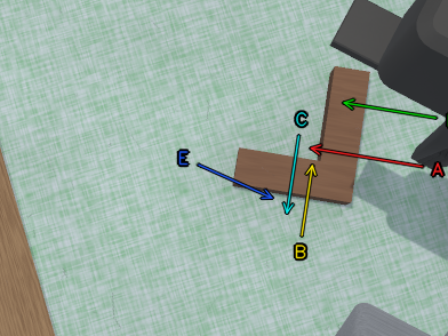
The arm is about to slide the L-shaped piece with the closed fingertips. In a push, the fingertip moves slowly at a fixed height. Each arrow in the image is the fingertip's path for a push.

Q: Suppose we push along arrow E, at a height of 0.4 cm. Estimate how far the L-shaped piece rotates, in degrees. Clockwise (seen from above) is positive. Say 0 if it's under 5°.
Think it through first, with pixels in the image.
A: The push goes from (198, 164) to (271, 197).
In the image, it goes mostly right.
The center of mass is at (315, 150).
The push's line passes below the center of mass.
Pushing right, below the center of mass, turns it counterclockwise.
Answer: -20
